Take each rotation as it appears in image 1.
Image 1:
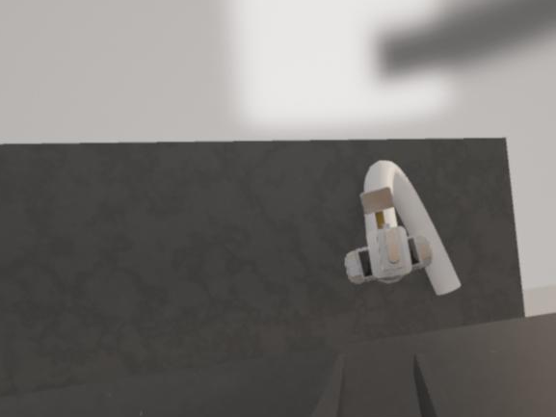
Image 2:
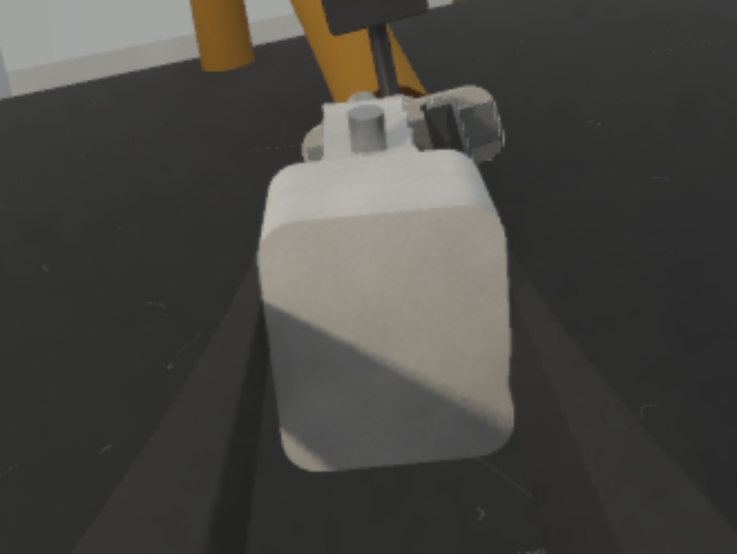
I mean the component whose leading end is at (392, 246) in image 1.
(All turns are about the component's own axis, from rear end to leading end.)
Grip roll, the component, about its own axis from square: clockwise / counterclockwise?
Clockwise
